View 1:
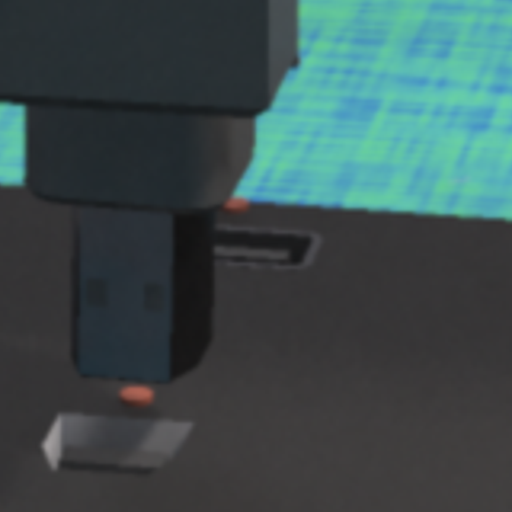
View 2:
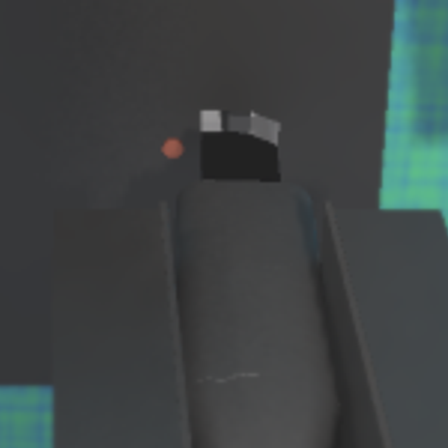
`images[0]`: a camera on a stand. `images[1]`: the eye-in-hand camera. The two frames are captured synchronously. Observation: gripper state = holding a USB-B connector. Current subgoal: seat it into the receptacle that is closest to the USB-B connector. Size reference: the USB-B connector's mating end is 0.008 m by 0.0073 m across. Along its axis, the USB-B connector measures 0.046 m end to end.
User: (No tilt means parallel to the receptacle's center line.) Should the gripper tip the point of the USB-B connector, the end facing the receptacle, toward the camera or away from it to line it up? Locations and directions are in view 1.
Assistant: Away from it
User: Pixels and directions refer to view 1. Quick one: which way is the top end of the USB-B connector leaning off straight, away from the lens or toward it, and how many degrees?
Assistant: Away from the lens, 1.9°
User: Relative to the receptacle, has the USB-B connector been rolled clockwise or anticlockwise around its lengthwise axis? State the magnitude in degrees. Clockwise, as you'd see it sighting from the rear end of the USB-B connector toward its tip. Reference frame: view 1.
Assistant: 0.0 deg
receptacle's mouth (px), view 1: [113, 444]
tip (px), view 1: [136, 359]
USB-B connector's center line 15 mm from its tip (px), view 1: [141, 130]
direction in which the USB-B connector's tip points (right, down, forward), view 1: [-0.07, 0.95, 0.30]
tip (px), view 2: [237, 166]
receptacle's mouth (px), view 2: [239, 147]
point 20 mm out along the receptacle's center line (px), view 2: [255, 269]
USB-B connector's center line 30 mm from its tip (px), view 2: [251, 366]
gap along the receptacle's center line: 6 mm
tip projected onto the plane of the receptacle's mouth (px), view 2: [233, 136]
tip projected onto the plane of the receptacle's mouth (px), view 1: [137, 442]
